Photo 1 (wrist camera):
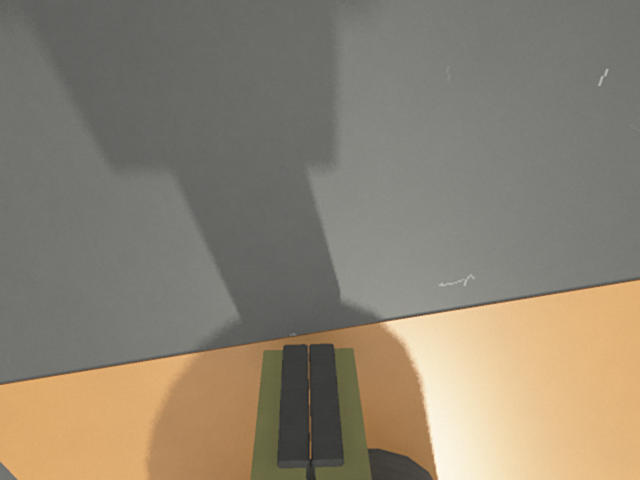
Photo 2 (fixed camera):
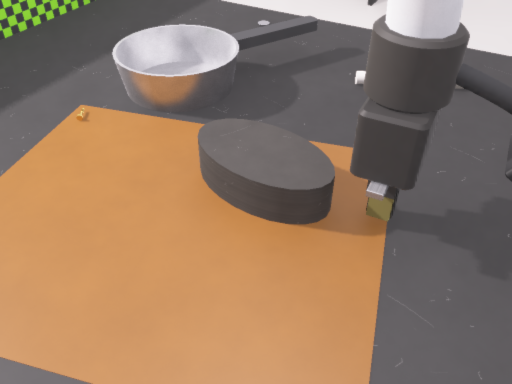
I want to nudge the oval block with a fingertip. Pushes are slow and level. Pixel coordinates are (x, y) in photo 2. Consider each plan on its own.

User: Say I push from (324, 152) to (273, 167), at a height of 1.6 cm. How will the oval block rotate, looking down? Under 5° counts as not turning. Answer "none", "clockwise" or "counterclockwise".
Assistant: none

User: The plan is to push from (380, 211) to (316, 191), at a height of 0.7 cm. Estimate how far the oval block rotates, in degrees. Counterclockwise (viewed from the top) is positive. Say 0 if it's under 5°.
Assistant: 0

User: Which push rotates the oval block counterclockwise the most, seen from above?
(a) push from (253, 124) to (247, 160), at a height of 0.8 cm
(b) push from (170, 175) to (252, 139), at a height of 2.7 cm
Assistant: (a)

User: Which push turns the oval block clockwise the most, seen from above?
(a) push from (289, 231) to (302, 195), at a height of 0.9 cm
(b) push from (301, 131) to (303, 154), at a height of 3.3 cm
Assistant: (b)
